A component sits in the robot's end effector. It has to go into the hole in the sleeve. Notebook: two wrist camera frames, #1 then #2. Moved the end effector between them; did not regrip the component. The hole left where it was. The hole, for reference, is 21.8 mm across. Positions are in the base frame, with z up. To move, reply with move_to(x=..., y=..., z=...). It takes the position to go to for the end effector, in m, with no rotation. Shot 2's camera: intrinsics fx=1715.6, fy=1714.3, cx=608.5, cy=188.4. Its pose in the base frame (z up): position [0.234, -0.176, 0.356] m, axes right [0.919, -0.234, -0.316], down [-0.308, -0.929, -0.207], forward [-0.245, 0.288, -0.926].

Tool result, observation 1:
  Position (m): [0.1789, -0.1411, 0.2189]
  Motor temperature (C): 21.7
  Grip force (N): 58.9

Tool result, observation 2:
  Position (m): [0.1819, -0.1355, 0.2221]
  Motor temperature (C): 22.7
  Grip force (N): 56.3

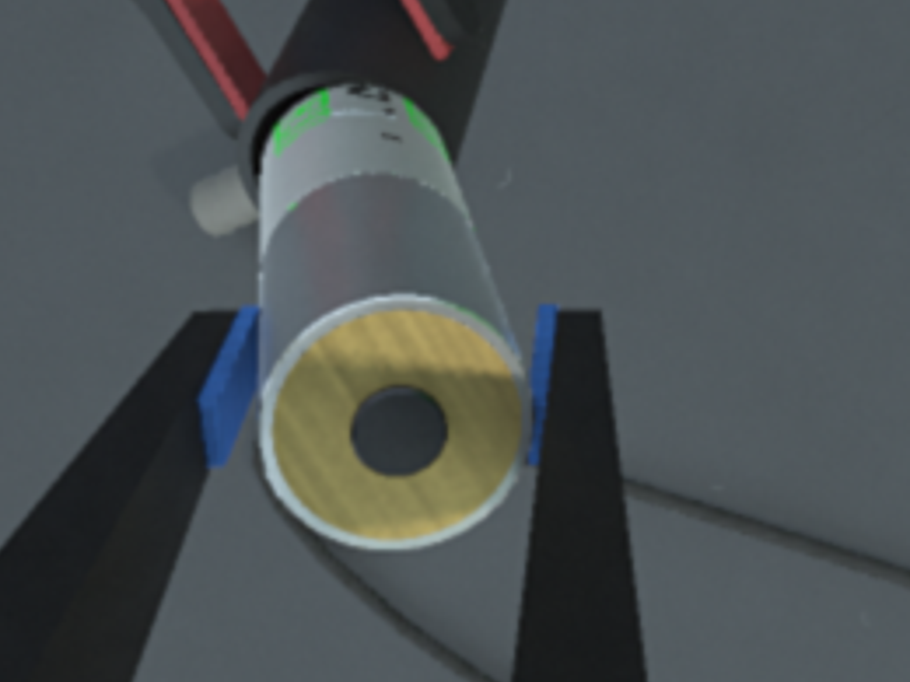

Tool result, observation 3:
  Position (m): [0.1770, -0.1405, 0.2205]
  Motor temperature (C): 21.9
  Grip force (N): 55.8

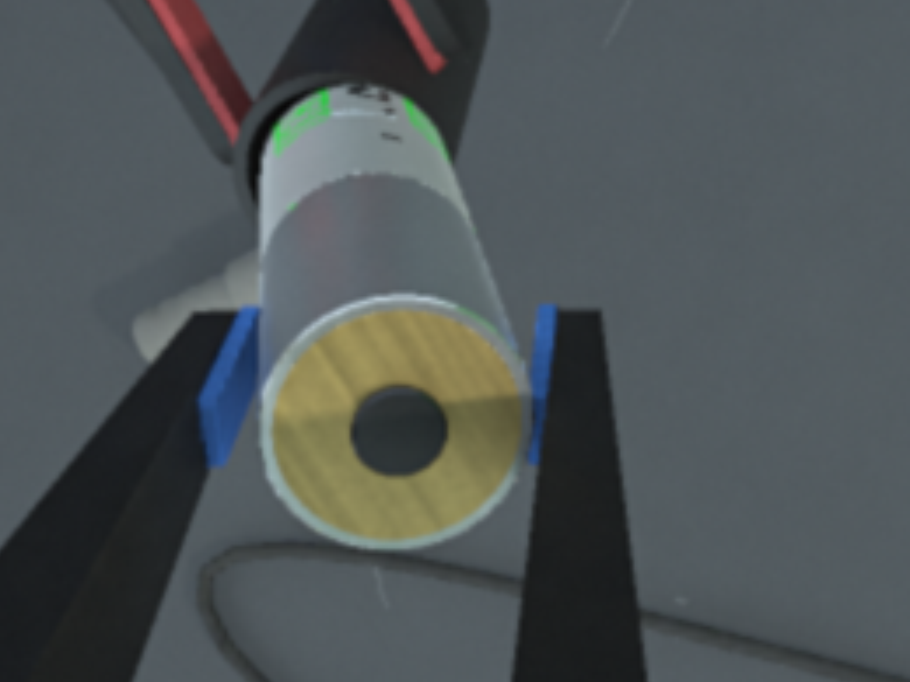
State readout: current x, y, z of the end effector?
[0.1770, -0.1405, 0.2205]
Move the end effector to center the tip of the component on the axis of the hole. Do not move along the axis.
move_to(x=0.1743, y=-0.1409, z=0.2205)
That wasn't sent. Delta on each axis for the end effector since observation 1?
[-0.0019, 0.0006, 0.0016]
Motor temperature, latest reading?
21.9 C
